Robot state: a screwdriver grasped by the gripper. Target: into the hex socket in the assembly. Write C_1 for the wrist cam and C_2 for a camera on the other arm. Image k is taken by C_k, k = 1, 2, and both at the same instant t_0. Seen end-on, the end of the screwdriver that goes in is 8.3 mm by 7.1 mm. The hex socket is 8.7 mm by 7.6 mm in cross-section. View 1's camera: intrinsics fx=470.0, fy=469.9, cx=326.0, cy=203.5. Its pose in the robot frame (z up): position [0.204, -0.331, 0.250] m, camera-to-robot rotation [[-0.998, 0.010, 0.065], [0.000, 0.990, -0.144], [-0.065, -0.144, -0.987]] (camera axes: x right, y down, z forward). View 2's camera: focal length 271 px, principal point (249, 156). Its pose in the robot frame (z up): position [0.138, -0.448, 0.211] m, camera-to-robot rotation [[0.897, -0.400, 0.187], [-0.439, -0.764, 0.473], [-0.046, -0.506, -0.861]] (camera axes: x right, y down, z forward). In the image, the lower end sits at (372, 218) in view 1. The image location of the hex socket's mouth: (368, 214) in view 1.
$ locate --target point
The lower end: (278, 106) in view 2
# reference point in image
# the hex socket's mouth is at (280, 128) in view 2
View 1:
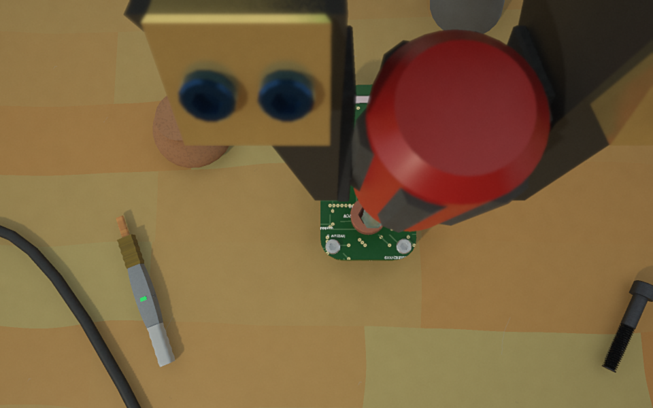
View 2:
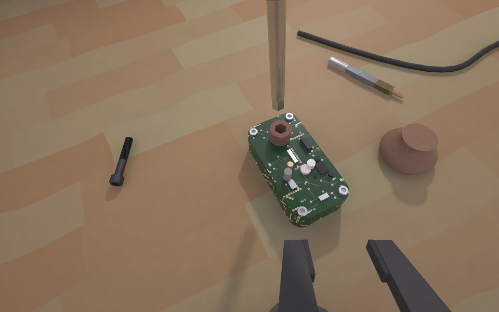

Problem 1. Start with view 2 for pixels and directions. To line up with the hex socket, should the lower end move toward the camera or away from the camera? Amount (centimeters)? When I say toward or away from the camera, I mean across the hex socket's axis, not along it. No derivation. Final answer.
Toward, 0.3 cm
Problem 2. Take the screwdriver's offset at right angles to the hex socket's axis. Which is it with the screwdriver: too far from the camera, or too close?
Too far from the camera, 3 mm.
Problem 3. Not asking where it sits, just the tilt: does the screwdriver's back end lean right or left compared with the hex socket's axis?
Left
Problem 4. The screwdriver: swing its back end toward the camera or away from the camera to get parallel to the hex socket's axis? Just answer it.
Away
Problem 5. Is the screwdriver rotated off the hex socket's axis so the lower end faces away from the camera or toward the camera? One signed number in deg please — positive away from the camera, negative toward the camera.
2
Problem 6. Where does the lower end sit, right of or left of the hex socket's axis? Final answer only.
Left
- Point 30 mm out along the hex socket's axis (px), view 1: (370, 204)
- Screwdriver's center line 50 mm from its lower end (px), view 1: (390, 196)
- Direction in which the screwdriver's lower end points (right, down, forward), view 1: [0.00, 0.15, 0.99]
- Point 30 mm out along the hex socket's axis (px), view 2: (283, 98)
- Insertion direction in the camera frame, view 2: [0.05, 0.51, 0.86]
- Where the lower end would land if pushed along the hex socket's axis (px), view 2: (276, 125)
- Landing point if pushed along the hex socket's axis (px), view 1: (370, 223)
